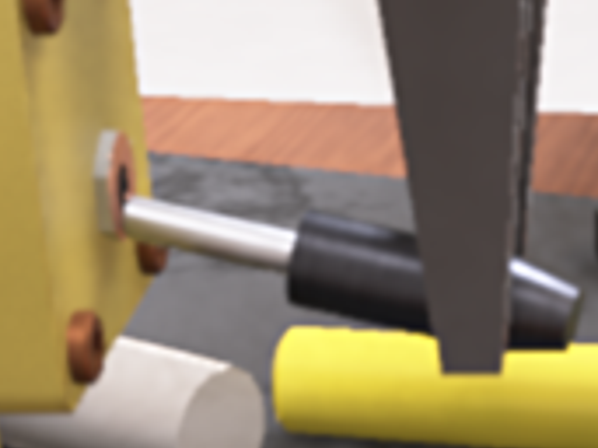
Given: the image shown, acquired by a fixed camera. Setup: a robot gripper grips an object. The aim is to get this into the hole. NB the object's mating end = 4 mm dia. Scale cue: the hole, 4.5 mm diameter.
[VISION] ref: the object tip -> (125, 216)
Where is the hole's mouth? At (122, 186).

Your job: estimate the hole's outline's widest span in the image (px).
48 px

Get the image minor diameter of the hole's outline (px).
12 px

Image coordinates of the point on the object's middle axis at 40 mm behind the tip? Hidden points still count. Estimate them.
(527, 310)

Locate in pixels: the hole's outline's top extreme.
(122, 162)

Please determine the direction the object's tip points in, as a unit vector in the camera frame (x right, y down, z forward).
[-0.94, -0.27, 0.23]

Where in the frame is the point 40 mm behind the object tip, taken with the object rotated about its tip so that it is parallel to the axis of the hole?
(545, 214)

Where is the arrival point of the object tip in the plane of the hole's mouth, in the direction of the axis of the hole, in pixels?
(120, 216)

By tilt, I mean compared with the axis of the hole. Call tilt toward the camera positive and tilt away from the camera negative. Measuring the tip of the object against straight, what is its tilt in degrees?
-6°

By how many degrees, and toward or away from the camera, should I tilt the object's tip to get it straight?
6 degrees, toward the camera.

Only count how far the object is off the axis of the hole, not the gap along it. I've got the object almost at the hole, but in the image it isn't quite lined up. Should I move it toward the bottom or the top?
top

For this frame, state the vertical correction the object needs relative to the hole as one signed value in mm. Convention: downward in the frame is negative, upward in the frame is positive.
+2.7 mm

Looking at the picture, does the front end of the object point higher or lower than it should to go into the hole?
higher

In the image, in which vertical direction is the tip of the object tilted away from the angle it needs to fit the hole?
Up
